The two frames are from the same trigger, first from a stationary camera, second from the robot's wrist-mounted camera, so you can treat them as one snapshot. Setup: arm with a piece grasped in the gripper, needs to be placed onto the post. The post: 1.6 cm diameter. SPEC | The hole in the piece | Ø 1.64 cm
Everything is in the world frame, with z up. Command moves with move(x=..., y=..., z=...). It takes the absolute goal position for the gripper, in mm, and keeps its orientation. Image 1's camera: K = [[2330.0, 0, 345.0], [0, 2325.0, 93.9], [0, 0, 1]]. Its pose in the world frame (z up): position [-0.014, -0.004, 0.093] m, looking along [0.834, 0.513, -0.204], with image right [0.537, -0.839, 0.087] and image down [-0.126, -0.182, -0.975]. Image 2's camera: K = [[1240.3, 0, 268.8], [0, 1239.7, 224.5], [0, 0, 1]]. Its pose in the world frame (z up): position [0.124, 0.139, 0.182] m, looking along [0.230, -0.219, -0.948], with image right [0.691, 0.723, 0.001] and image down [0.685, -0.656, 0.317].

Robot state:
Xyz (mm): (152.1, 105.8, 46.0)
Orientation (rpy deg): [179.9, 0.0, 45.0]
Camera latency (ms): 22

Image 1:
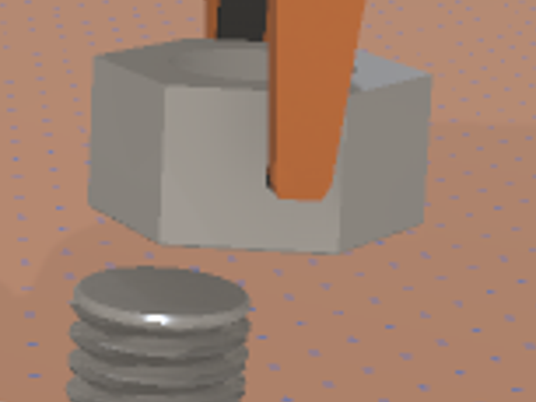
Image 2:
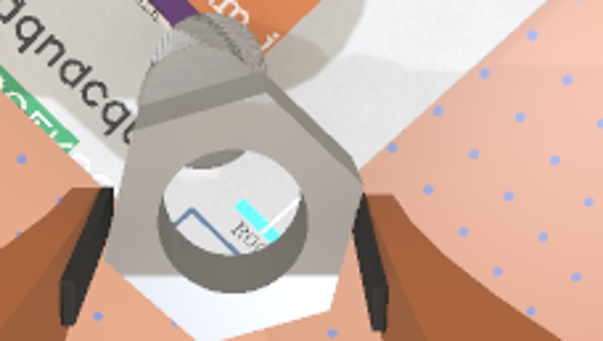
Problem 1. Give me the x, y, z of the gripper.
(152.1, 105.8, 46.0)

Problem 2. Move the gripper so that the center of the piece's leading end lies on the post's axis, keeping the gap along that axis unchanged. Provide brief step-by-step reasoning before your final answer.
Now at (152.1, 105.8, 46.0)
Move by (-8.8, 3.1, 0.0)
x: 152.1 - 8.8 = 143.3
y: 105.8 + 3.1 = 108.9
z: 46.0 + 0.0 = 46.0
Answer: move(x=143.3, y=108.9, z=46.0)
